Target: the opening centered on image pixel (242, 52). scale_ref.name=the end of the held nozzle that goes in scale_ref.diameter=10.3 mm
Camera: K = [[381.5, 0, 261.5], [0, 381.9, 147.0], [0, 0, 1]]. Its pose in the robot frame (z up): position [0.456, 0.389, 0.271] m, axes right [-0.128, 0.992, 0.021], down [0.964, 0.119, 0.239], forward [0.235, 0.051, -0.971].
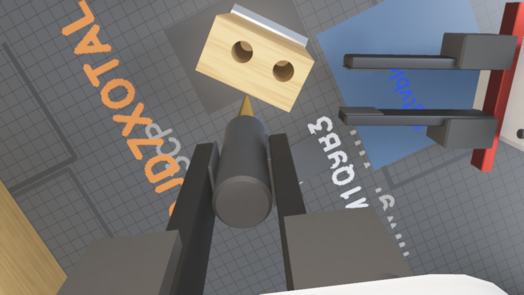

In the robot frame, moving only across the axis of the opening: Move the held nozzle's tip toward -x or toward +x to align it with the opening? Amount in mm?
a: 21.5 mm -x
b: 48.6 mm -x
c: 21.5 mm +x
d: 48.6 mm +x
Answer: a
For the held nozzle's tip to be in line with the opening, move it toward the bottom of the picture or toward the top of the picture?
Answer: Up
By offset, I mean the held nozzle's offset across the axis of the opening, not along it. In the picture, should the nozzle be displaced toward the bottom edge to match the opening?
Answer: No
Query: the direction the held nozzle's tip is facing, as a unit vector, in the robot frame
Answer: [-0.14, -0.02, -0.99]
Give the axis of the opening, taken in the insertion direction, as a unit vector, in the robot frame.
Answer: [-0.12, 0.04, -0.99]
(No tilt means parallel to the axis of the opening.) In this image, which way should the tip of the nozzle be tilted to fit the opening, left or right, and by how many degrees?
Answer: Right, 3 degrees
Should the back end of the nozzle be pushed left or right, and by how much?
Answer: Left, 3°
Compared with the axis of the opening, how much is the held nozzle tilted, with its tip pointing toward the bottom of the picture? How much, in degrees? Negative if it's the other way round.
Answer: -1
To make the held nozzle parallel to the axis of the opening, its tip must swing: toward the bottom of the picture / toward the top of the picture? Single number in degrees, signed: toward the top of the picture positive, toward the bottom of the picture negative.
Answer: -1
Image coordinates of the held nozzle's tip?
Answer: (246, 97)
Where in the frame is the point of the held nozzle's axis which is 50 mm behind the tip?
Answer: (245, 129)
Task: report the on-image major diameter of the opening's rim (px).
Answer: 23 px
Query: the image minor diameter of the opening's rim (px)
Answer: 22 px
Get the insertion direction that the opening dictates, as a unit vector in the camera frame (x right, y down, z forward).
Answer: [0.03, -0.35, 0.94]
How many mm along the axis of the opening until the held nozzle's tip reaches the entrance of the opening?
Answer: Hard to tell when looking along the axis: probably 0 to 7 mm. A side view would settle it.
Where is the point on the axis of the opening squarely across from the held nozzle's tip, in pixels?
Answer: (241, 52)
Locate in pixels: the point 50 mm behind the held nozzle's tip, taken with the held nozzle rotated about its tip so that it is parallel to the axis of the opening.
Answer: (237, 126)
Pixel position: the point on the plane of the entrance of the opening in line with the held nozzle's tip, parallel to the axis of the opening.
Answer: (246, 96)
